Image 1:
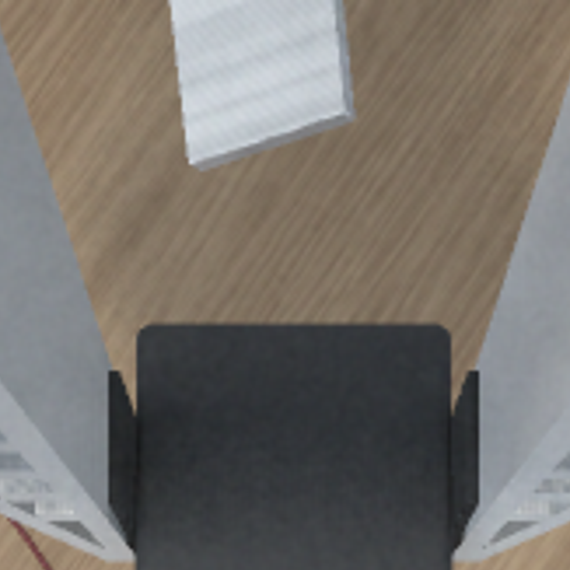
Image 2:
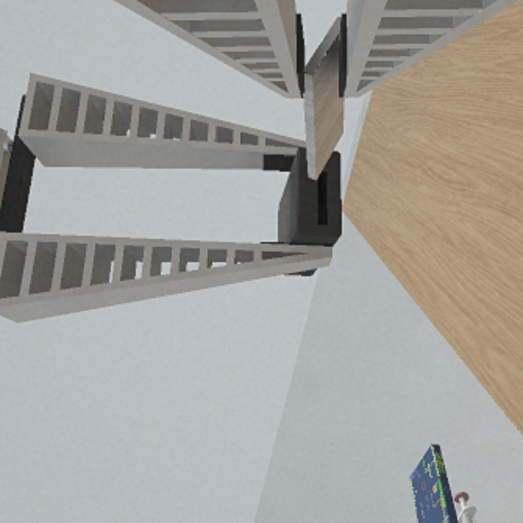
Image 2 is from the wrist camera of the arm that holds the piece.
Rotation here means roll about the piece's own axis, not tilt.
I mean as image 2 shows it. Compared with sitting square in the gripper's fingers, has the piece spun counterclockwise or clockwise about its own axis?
clockwise
